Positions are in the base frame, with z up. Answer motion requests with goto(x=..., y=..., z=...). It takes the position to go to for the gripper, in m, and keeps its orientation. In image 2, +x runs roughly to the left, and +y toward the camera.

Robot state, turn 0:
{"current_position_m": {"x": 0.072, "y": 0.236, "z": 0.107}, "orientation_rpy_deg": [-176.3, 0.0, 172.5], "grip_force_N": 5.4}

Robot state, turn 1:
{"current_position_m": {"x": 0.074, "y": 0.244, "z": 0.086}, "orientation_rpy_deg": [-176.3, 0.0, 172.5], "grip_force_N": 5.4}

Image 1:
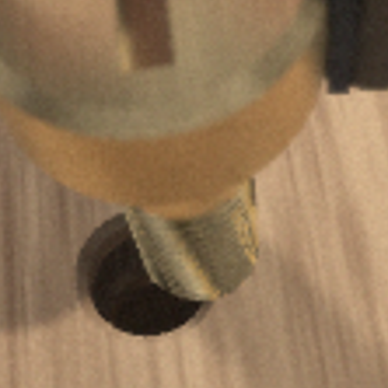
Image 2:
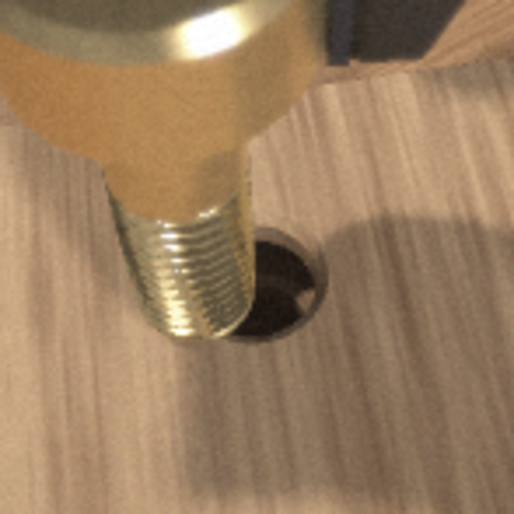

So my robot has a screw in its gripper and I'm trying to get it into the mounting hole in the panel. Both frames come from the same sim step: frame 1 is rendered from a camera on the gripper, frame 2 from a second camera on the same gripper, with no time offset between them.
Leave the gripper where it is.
goto(x=0.074, y=0.244, z=0.086)
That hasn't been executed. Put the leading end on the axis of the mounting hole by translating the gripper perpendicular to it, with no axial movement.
goto(x=0.066, y=0.242, z=0.086)
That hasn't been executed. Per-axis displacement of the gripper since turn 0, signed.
{"x": 0.002, "y": 0.008, "z": -0.021}
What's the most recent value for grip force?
5.4 N
